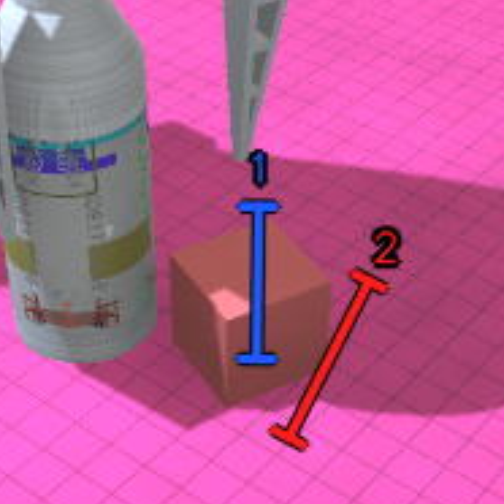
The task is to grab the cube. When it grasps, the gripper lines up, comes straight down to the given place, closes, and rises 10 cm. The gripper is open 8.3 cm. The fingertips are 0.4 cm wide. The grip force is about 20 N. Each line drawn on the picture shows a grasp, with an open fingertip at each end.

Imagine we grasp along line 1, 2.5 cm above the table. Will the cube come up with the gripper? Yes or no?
Yes
